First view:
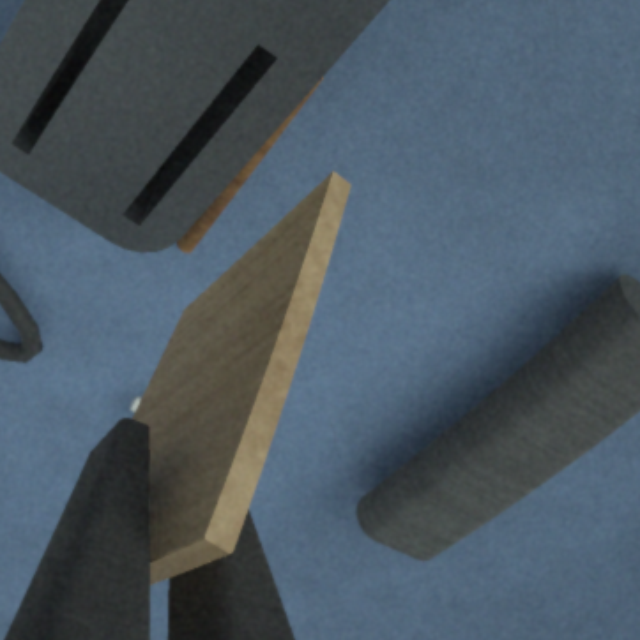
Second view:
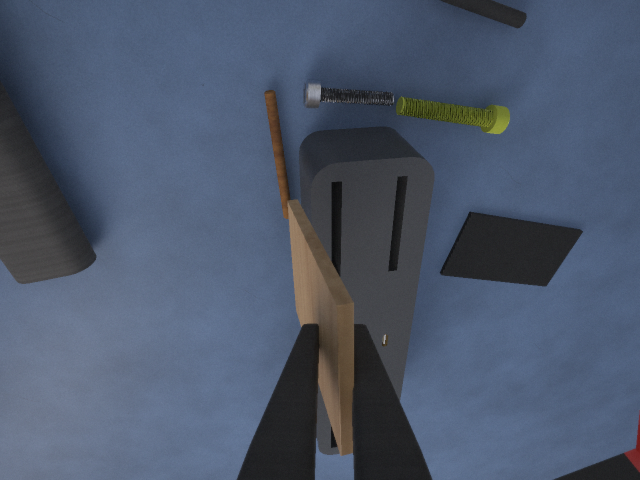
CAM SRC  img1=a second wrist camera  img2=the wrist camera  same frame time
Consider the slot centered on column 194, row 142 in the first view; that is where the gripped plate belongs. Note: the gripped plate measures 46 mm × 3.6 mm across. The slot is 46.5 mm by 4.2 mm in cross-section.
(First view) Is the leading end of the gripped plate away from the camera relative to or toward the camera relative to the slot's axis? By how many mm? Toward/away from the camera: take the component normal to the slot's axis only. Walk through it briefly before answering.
The first view: leading end at (259, 253), slot at (194, 142)
The second view: leading end at (296, 257), slot at (336, 233)
Let g be the gap along the axis, d the offset away from the first view's camera, and s the offset to the right in the first view
s ≈ 16.6 mm
In the first view it looks 13.8 mm out along the axis: 0.53 g + 0.84 d - 0.09 s = 13.8
In the second view it looks 3.4 mm out along the axis: 0.56 g - 0.83 d + 0.06 s = 3.4
Solving: g = 16.2 mm, d = 8.0 mm
So: Away, 8.0 mm
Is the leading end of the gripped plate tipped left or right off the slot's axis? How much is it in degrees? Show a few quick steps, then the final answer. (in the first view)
Leading end at (259, 253)
50 mm back along its center line: (160, 491)
If it were straight, that would be at (207, 486)
The difference has a component of 42.1 px left
At about 7.59 px/mm, that's 42.1 / 7.59 = 5.5 mm
Its tail end leans asin(5.5 / 50) = 6° that way, so its leading end points right
So: Right, 6 degrees
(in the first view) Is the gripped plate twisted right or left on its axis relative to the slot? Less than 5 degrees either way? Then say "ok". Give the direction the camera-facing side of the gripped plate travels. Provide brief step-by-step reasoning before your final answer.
Across its leading end, its midline runs from (251, 247) to (267, 259)
Matched to the slot, that would run from (251, 247) to (267, 259)
So it's rolled about 0°
So: ok
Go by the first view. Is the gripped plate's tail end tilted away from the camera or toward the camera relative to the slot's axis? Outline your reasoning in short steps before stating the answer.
Leading end at (259, 253)
50 mm back along its center line: (160, 491)
If it were straight, that would be at (207, 486)
The difference has a component of 20.7 px away from the camera
At about 4.31 px/mm, that's 20.7 / 4.31 = 4.8 mm
Its tail end leans asin(4.8 / 50) = 6° that way, so its leading end points toward the camera
So: Away
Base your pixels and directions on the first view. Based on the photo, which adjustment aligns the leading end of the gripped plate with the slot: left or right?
Left
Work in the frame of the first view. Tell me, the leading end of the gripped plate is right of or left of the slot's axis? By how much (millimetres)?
Right, 16.6 mm
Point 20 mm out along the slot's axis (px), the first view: (171, 202)
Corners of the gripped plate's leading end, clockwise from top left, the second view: (287, 200), (297, 199), (304, 308), (295, 309)
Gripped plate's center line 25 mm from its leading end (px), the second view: (310, 293)
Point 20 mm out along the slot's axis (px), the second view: (347, 261)
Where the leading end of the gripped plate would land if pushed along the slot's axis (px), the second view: (292, 235)
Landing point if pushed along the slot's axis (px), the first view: (270, 201)
